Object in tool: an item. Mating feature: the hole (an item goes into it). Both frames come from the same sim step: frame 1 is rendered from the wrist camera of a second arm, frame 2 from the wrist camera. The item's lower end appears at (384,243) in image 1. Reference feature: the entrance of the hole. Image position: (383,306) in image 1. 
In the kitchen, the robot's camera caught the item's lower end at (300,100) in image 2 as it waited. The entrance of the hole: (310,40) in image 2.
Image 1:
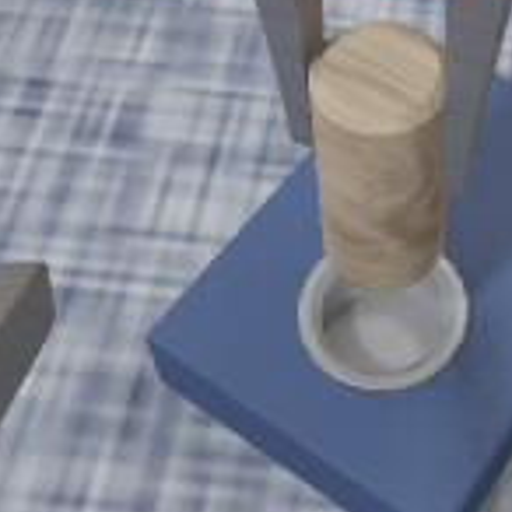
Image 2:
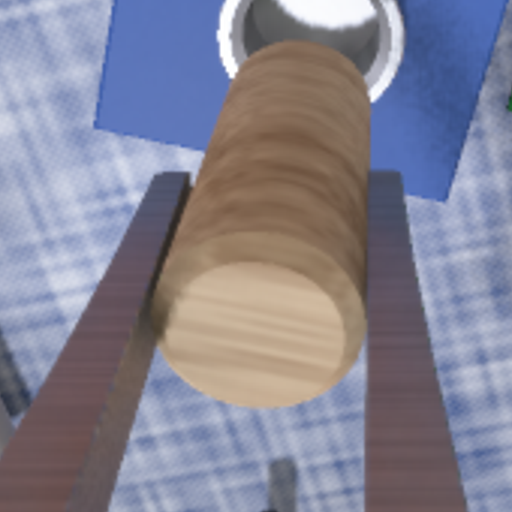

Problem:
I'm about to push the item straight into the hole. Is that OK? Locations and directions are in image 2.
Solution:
Yes. It's lined up and straight, so push it straight in.
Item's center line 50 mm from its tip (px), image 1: (380,71)
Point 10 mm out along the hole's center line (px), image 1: (383,281)
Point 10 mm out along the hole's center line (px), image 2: (306,63)
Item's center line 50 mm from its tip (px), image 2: (256,330)
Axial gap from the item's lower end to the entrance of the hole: 24 mm
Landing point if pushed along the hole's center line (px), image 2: (310,39)
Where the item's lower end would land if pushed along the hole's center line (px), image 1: (384,305)
